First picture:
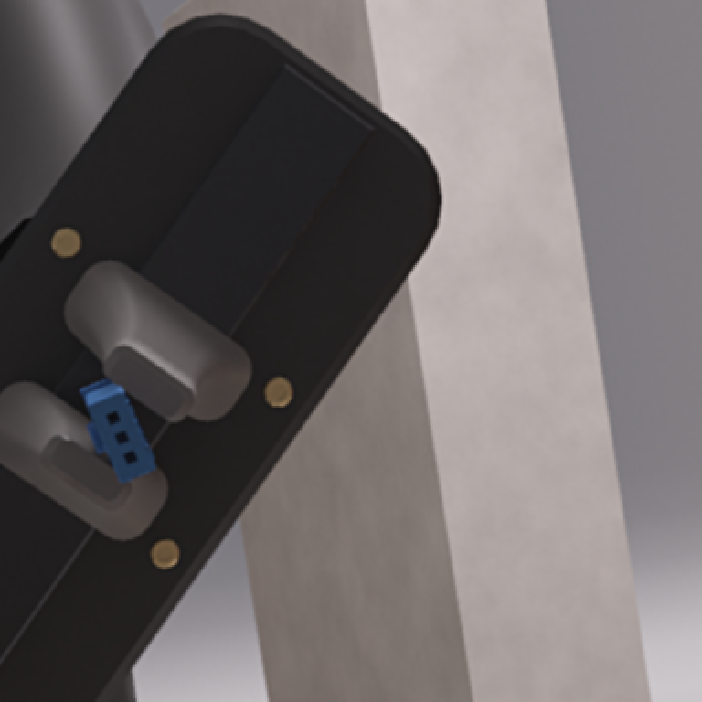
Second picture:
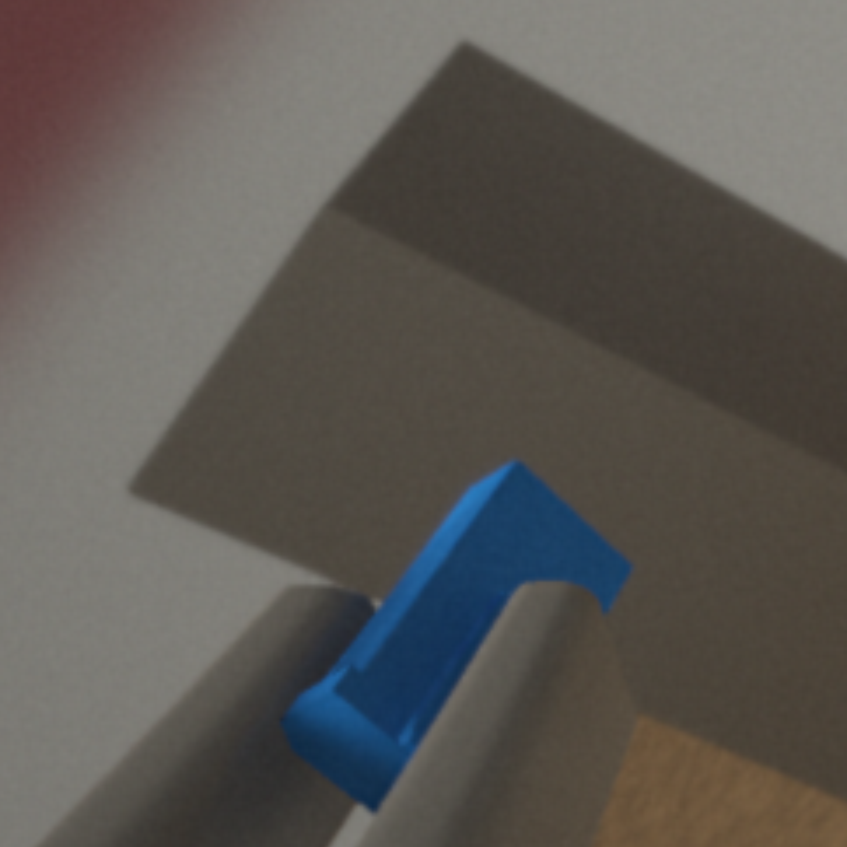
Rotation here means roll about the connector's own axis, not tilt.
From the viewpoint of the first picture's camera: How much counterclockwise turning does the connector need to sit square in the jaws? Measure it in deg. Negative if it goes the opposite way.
+32

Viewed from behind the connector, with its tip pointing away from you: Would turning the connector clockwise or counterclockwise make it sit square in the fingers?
clockwise

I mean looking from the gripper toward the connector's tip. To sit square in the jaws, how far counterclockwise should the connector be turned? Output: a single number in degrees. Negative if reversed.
-32
